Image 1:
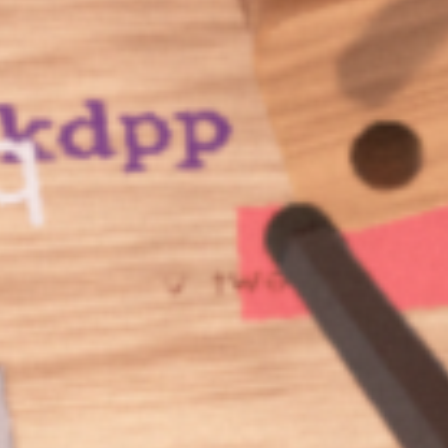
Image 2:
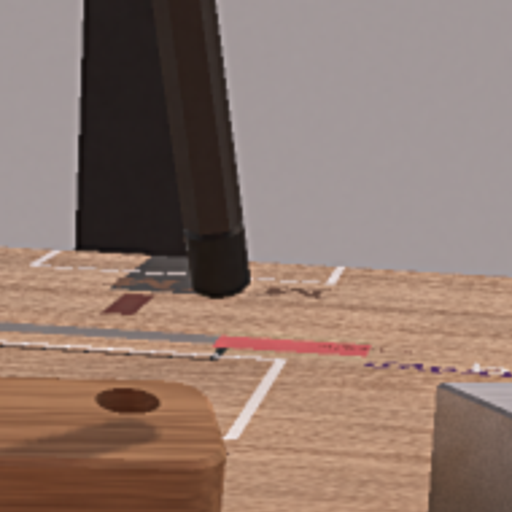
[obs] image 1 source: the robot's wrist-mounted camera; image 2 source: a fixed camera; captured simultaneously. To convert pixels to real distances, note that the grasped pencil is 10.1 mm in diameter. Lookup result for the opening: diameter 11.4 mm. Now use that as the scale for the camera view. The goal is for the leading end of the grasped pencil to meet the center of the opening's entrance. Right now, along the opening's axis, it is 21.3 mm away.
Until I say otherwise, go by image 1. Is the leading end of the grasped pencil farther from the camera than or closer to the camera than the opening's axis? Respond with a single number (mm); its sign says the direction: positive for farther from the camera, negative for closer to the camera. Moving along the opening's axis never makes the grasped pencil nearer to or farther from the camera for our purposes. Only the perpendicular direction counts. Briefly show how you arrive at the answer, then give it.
Image 1: leading end at [297, 234], opening at [387, 156]
Image 2: leading end at [222, 288], opening at [127, 400]
Let g be the gap along the axis, d the offset away from image 1's camera, and s the offset to the right in image 1
s ≈ -14.6 mm
In image 1 it looks 7.9 mm out along the axis: 0.36 g + 0.93 d + 0.06 s = 7.9
In image 2 it looks 20.0 mm out along the axis: 0.92 g + 0.39 d = 20.0
Solving: g = 21.2 mm, d = 1.2 mm
Answer: 1.2

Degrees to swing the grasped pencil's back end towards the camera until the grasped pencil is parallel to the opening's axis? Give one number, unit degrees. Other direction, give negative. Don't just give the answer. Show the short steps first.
Leading end at [297, 234]
50 mm back along its center line: [395, 367]
If it were straight, that would be at [313, 404]
The difference has a component of 19.4 px closer to the camera
At about 7.59 px/mm, that's 19.4 / 7.59 = 2.6 mm
Its back end leans asin(2.6 / 50) = 3° that way, so its leading end points farther from the camera
Answer: -3

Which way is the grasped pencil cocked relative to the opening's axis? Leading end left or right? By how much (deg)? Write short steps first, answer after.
Leading end at [297, 234]
50 mm back along its center line: [395, 367]
If it were straight, that would be at [313, 404]
The difference has a component of 86.5 px right
At about 8.64 px/mm, that's 86.5 / 8.64 = 10.0 mm
Its back end leans asin(10.0 / 50) = 12° that way, so its leading end points left
Answer: left, 12°
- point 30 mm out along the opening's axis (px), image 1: [405, 235]
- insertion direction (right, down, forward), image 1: [-0.15, -0.47, 0.87]
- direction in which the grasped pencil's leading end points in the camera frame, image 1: [-0.34, -0.39, 0.86]
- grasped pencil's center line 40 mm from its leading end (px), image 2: [192, 62]
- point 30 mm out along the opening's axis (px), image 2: [139, 235]
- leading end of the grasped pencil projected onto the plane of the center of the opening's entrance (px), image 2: [212, 404]
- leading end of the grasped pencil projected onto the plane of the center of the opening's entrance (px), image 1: [291, 177]

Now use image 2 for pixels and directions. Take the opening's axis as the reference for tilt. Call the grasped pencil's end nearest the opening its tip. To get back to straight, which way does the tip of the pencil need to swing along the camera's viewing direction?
Toward the camera
